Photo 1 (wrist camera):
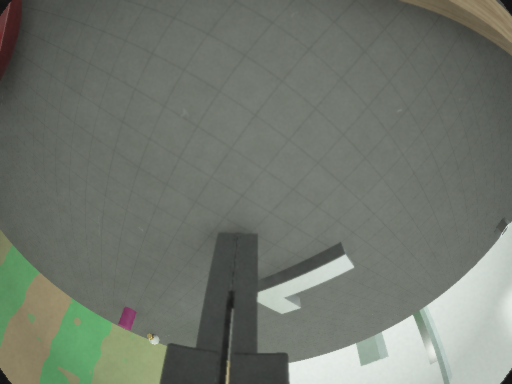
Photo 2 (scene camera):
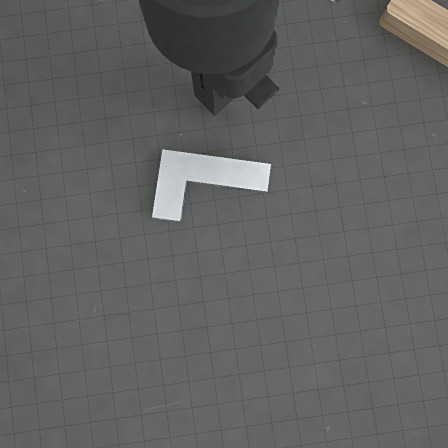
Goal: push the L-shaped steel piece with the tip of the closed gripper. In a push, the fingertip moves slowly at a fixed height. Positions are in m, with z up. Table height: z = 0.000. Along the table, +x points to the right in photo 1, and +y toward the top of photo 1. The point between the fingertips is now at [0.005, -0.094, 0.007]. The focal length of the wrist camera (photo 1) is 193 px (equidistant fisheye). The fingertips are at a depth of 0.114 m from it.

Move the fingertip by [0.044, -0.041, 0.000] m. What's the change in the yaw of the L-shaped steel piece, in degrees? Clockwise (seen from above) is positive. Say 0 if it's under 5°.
28
